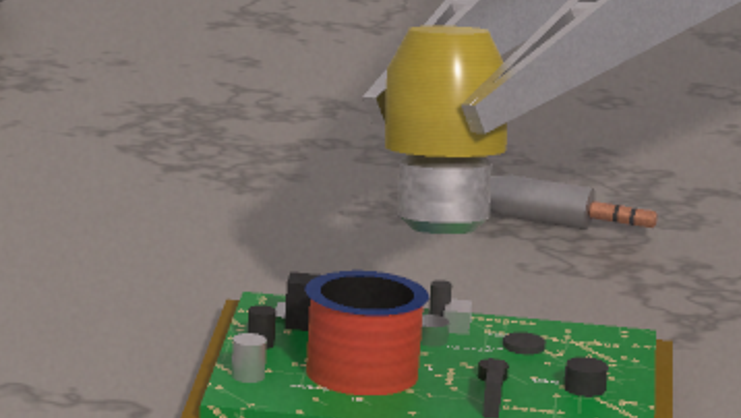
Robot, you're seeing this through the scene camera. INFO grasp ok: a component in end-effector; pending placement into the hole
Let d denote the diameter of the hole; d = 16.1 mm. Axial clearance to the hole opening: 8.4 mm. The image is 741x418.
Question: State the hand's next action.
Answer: Swing the component's upper end 3 degrees to the right and 10 degrees nearer to the camera, pivoting on its lower end. Move the component 12 mm to the left and 12 mm nearer to the camera. Then push it straight in.
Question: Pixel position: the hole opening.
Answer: (367, 292)
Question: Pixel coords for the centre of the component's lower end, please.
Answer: (443, 229)
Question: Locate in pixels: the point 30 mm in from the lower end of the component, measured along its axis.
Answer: (448, 54)
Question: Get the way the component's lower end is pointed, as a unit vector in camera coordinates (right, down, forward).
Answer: [-0.03, 0.96, 0.26]
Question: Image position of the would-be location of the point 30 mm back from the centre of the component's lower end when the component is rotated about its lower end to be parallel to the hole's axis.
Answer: (456, 61)
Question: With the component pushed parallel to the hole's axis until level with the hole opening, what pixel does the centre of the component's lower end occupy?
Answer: (439, 274)
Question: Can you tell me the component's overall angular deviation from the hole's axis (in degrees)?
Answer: 11 degrees
